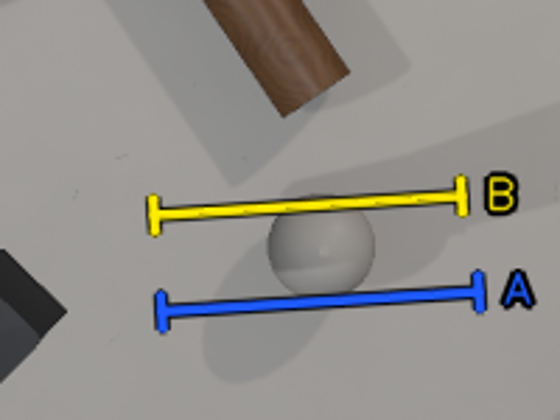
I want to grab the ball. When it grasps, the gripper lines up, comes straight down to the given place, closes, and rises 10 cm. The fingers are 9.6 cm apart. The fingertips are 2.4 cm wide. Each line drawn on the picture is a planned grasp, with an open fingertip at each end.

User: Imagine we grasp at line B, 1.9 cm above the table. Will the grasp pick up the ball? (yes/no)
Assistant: yes
